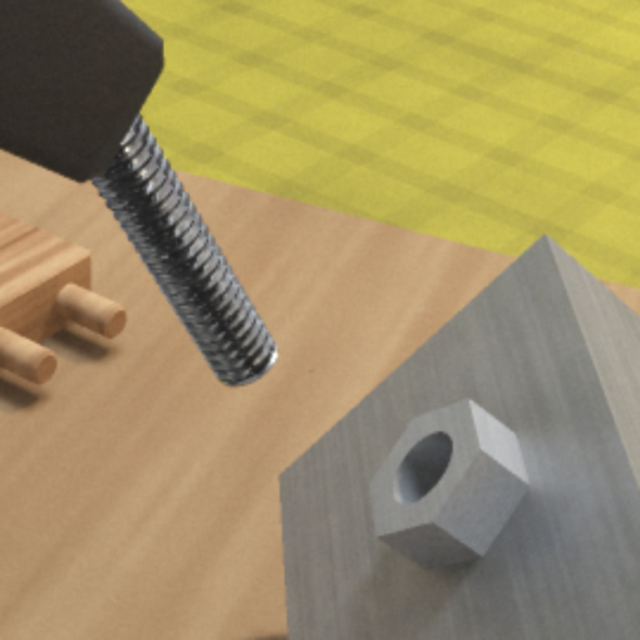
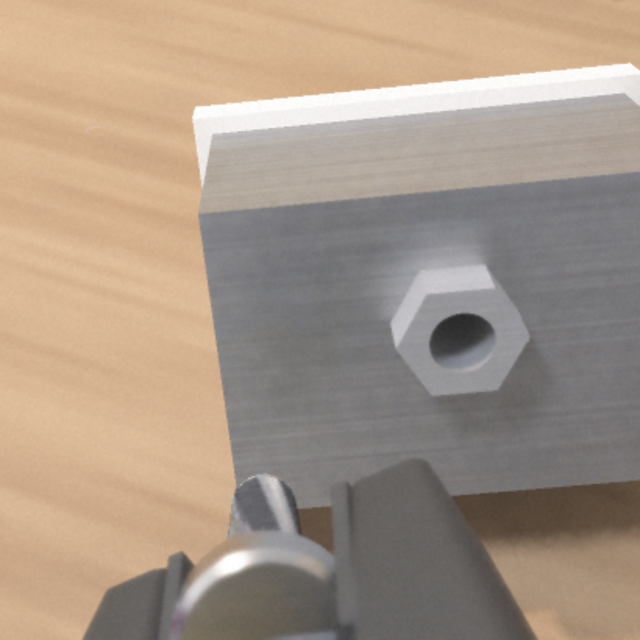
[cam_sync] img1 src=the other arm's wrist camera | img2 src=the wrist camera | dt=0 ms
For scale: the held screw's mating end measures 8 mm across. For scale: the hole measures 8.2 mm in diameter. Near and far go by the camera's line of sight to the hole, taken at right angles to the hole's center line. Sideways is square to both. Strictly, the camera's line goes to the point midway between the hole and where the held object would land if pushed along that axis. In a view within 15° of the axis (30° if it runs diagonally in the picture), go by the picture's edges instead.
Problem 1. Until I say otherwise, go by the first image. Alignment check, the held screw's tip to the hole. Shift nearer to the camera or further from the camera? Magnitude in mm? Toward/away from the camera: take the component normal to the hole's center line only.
29.8 mm nearer

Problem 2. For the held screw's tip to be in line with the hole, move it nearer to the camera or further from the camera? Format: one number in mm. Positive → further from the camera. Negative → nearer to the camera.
-29.8

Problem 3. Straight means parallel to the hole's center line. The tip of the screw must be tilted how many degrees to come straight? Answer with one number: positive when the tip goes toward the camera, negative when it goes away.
+14°

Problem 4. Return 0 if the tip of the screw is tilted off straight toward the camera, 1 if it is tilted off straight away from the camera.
1

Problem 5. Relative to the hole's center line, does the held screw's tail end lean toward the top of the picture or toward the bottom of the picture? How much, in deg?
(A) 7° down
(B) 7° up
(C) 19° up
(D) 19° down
C
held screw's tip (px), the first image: (248, 364)
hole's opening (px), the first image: (422, 467)
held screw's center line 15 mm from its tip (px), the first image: (187, 264)
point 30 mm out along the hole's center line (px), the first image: (182, 295)
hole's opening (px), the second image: (462, 343)
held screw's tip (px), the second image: (263, 505)
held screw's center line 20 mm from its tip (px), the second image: (265, 548)
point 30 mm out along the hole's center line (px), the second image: (511, 488)
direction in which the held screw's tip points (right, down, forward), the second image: [-0.02, 0.00, 1.00]
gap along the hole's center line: 9.1 mm
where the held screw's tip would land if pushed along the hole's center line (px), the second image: (264, 462)
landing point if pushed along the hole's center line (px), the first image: (307, 406)

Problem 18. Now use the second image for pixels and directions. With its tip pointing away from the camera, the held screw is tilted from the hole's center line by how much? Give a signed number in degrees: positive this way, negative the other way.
23

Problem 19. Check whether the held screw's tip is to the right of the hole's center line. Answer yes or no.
no

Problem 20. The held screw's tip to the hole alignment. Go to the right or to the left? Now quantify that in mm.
26.6 mm right
